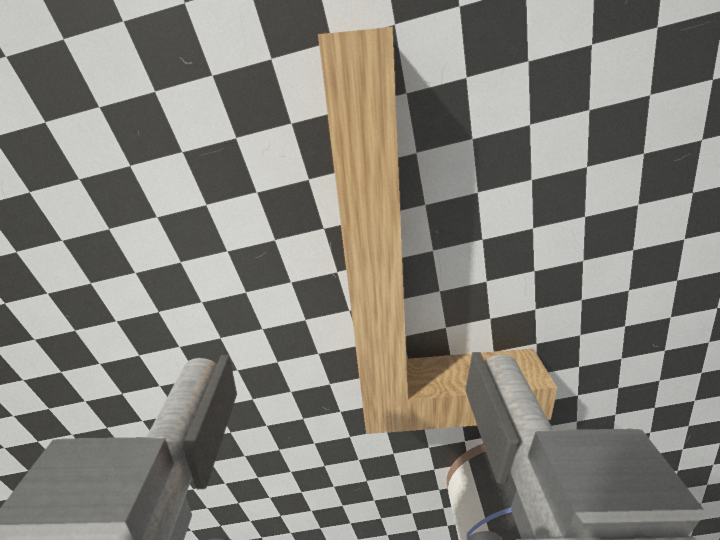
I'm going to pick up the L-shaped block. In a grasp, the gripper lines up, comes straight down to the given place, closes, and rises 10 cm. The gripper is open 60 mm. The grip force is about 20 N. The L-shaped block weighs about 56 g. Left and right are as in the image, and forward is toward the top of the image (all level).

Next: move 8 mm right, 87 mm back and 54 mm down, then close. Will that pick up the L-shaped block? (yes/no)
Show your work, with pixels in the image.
Open fingertips: (307, 428) and (431, 426)
Their height above the table: 8 mm
Way in: clear.
Between the pads: nothing. They close 9 mm to the side of it.
Answer: no

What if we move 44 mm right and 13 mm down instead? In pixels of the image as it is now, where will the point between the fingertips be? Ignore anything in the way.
(506, 338)

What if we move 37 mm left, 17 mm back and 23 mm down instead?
(239, 363)

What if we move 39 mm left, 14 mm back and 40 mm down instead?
(242, 325)

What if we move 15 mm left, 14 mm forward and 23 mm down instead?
(299, 280)
